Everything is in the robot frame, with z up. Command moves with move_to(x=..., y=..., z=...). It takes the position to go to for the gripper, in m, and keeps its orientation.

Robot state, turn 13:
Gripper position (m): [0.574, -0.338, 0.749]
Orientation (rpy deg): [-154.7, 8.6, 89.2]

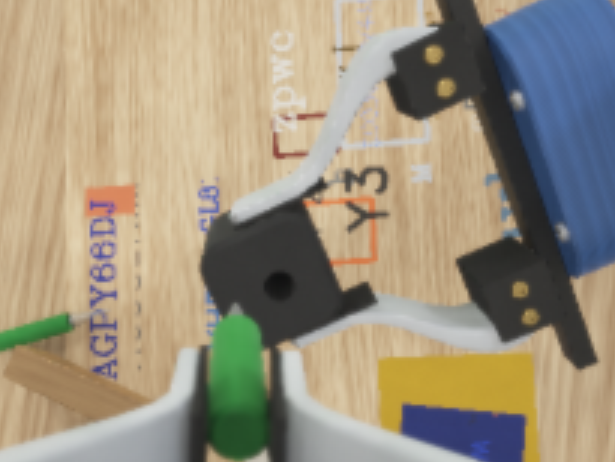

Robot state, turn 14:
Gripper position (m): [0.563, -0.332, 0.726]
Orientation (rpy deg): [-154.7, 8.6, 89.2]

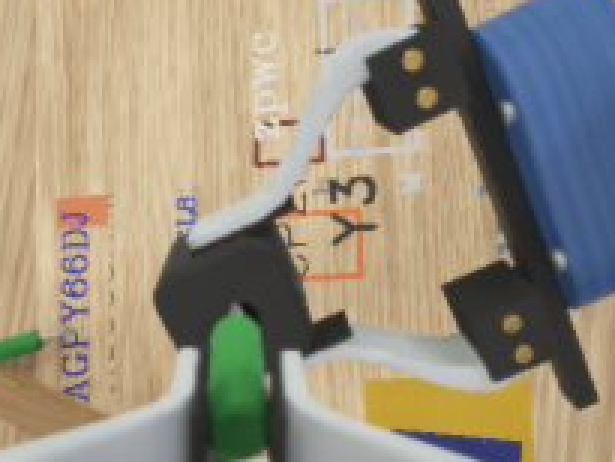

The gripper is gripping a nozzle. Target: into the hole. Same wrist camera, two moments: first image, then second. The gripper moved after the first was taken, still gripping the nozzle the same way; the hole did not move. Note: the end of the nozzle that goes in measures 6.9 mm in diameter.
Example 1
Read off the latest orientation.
[-154.7, 8.6, 89.2]
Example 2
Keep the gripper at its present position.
move_to(x=0.563, y=-0.332, z=0.726)
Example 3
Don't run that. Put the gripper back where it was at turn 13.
move_to(x=0.574, y=-0.338, z=0.749)
